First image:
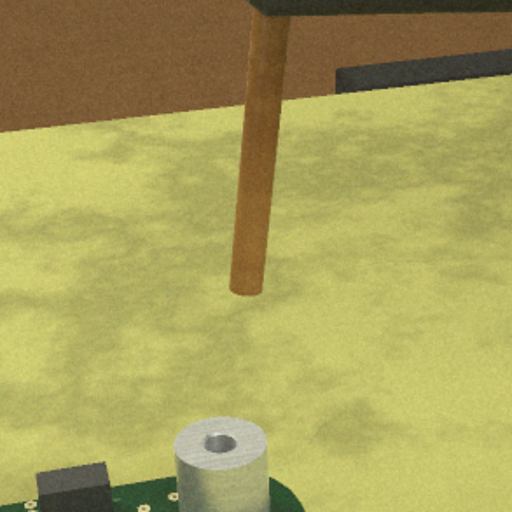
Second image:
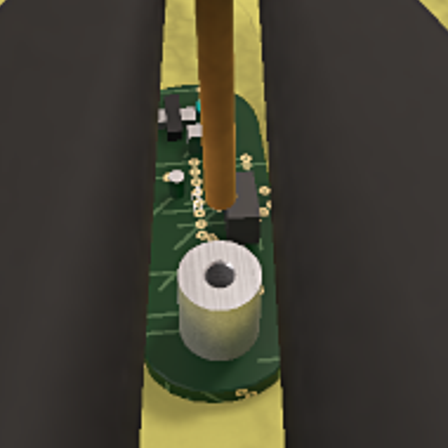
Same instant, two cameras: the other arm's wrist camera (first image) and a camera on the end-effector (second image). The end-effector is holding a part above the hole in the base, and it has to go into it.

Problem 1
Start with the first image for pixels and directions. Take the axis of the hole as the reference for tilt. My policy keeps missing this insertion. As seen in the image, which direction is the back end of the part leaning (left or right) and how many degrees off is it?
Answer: Right, 7 degrees
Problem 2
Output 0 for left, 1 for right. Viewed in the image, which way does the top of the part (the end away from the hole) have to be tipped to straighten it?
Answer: 0
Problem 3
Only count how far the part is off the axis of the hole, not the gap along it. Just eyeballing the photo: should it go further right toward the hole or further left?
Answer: It should go further left.
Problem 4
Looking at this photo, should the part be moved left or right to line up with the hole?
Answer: It should be moved left.
